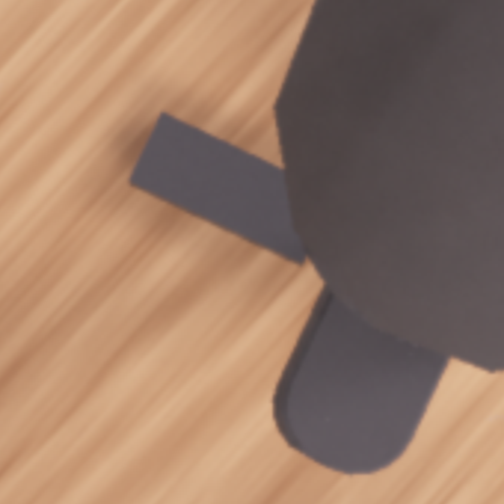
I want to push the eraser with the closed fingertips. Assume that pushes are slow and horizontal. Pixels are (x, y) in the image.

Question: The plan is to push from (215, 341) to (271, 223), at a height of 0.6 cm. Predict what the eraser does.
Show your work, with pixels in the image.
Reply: In the image, it goes mostly up.
The center of mass is at (232, 189).
The push's line passes right of the center of mass.
Pushing up, right of the center of mass, turns it counterclockwise.
Answer: It slides, and turns counterclockwise by about 15° (seen from above).
